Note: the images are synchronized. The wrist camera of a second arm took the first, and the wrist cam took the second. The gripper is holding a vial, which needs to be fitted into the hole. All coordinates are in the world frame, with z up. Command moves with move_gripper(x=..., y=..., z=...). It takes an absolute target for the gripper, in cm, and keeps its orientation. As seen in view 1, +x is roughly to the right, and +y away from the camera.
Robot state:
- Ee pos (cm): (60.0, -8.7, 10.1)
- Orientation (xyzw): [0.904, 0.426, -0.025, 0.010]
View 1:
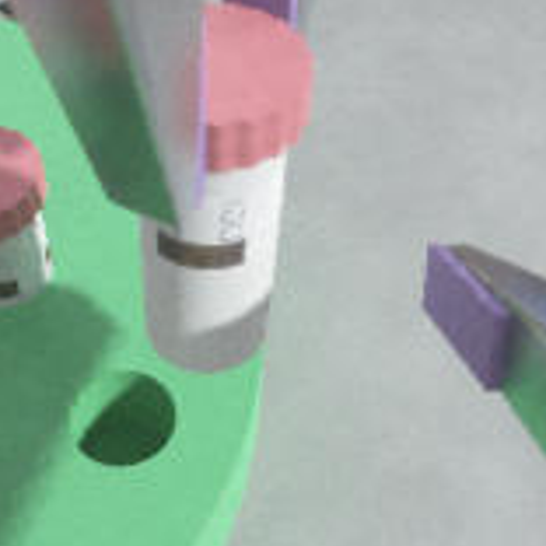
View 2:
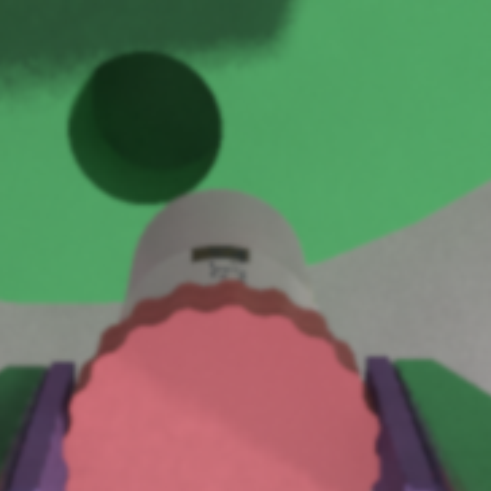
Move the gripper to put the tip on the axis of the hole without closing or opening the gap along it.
move_gripper(x=58.3, y=-8.7, z=10.1)
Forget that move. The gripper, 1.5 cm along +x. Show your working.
Now at (60.0, -8.7, 10.1)
Move by (1.5, 0.0, 0.0)
x: 60.0 + 1.5 = 61.5
y: -8.7 + 0.0 = -8.7
z: 10.1 + 0.0 = 10.1
Answer: move_gripper(x=61.5, y=-8.7, z=10.1)
